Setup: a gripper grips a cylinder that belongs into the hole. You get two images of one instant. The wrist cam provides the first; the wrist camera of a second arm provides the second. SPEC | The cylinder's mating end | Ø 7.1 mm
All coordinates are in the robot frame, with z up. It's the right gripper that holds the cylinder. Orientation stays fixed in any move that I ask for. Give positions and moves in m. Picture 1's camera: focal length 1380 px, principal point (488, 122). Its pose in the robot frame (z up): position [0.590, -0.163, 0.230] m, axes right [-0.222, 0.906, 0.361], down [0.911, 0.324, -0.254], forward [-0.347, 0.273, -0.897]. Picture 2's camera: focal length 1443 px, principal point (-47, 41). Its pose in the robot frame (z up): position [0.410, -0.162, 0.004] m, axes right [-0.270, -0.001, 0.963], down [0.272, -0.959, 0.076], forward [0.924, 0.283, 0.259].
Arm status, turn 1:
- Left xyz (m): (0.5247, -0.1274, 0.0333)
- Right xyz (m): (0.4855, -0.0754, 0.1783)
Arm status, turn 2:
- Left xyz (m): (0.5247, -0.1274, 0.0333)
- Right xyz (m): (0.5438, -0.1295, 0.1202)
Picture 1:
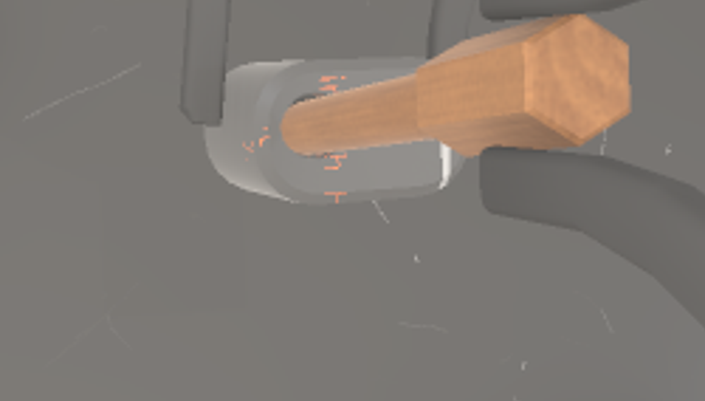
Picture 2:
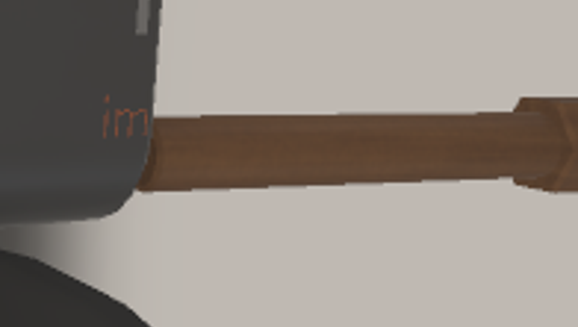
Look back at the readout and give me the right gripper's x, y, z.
(0.5438, -0.1295, 0.1202)

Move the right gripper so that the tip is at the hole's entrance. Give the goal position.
(0.5415, -0.1276, 0.1157)
